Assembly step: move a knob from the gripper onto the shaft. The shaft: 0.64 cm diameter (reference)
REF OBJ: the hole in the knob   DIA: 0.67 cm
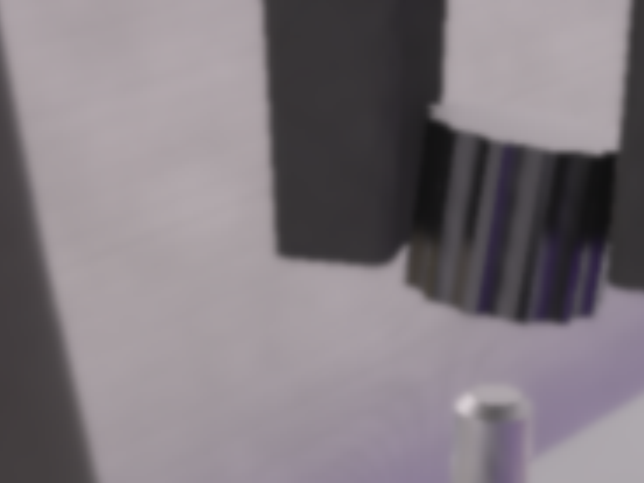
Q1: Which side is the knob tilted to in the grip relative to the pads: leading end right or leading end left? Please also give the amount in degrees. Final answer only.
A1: 6 degrees left

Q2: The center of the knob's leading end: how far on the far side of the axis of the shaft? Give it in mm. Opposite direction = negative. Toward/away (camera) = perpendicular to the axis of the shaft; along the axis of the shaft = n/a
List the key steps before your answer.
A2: Leading end at [502, 290], shaft at [495, 394]
Gap along the axis ≈ 9.5 mm
Pushed straight on, it lands at [495, 403]
Its miss has a component of 9.8 px towards the camera
Scale that way ≈ 4.74 px/mm
Offset = 9.8 / 4.74 = 2.1 mm
Answer: -2.1
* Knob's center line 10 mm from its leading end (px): [523, 166]
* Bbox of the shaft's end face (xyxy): [469, 384, 521, 404]
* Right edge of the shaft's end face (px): [522, 395]
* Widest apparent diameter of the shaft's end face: 53 px
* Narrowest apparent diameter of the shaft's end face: 20 px
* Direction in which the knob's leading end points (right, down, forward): [-0.17, 0.96, 0.23]
